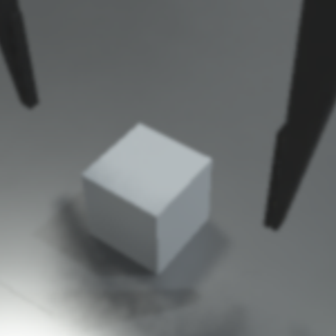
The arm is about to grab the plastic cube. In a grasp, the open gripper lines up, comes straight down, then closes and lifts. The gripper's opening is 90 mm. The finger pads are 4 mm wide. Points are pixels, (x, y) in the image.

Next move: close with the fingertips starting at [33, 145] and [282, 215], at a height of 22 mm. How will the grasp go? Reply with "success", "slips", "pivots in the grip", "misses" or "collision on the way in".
success
